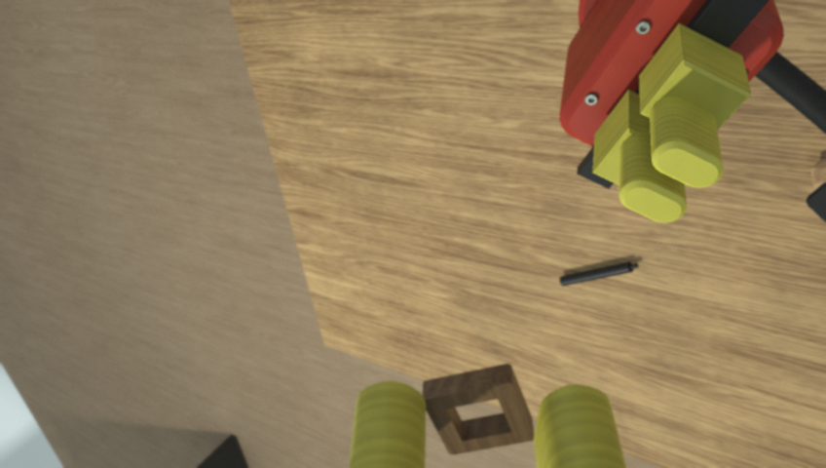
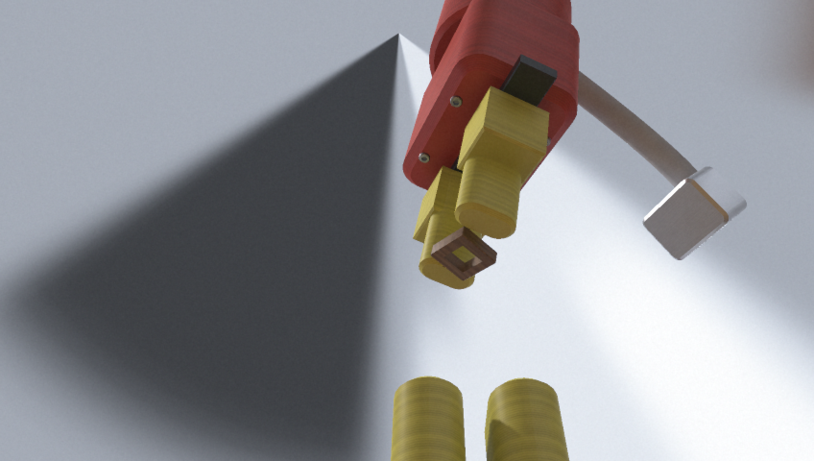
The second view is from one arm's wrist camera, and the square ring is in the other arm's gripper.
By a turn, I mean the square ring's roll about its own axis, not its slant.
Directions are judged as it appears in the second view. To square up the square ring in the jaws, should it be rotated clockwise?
no
